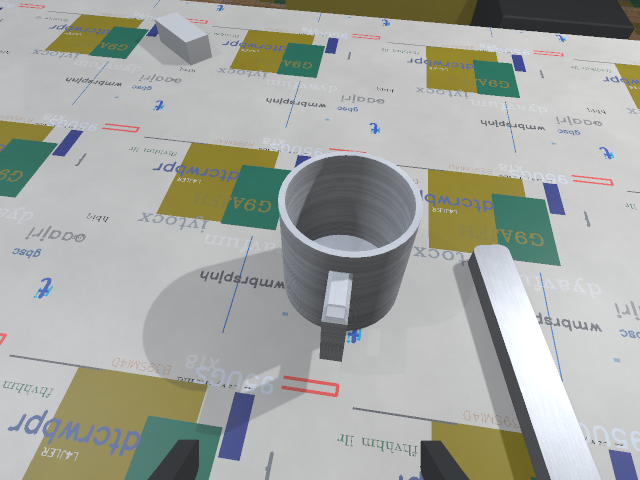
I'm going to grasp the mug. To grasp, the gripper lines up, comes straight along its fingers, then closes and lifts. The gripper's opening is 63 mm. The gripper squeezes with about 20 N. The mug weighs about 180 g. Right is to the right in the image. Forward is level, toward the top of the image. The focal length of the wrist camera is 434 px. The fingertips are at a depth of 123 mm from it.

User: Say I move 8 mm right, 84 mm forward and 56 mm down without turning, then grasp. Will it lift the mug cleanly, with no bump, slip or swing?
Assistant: Yes.

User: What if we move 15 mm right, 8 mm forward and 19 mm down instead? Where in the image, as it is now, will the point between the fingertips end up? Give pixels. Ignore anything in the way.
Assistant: [354, 440]

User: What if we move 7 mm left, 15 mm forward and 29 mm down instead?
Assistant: [291, 425]

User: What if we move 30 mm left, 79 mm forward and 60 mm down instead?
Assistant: [253, 309]

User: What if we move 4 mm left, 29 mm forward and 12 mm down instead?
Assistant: [300, 370]

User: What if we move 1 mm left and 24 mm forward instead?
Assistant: [307, 372]

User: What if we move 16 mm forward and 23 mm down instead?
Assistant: [310, 418]
